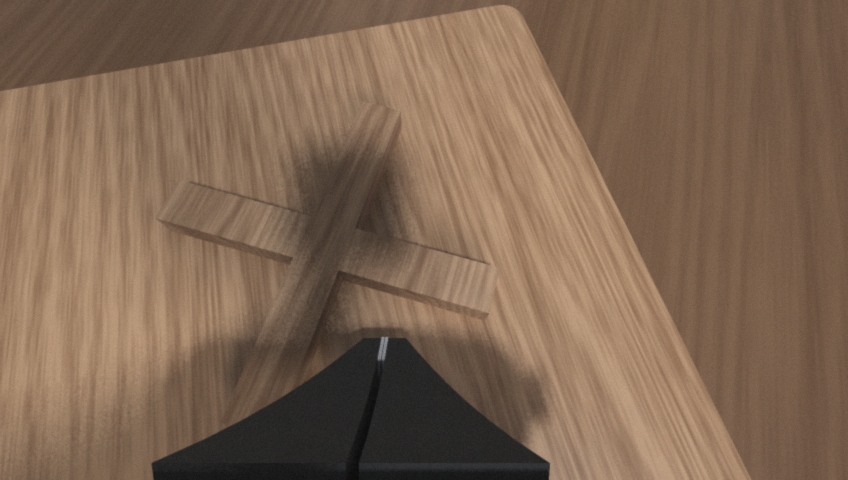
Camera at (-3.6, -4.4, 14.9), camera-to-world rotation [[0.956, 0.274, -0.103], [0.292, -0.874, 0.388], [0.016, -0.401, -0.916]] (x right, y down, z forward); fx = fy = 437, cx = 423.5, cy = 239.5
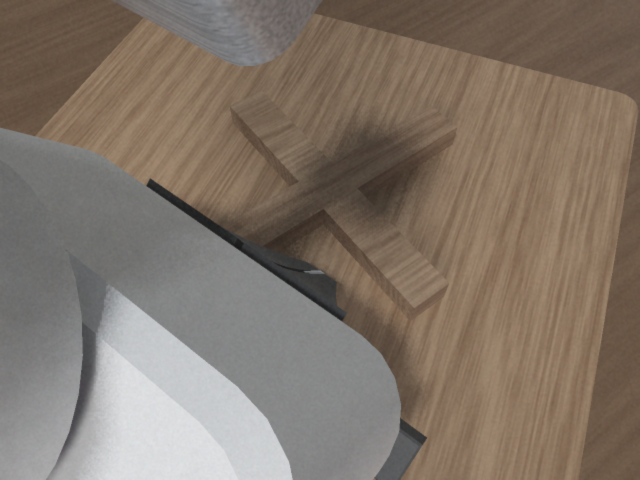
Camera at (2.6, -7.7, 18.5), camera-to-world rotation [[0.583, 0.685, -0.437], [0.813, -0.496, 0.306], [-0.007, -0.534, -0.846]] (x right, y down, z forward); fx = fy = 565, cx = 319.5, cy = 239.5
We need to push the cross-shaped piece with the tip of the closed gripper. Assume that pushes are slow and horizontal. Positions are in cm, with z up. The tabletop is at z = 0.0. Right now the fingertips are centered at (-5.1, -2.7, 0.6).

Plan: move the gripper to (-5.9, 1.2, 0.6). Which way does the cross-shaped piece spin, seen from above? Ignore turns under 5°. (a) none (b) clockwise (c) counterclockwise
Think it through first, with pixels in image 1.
The push goes from (385, 360) to (401, 244).
In image 1, it goes mostly up.
The center of mass is at (327, 248).
The push's line passes right of the center of mass.
Pushing up, right of the center of mass, turns it counterclockwise.
Answer: c

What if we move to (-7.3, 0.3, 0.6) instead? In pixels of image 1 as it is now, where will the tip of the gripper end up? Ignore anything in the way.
(354, 255)

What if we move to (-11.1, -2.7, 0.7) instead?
(213, 305)
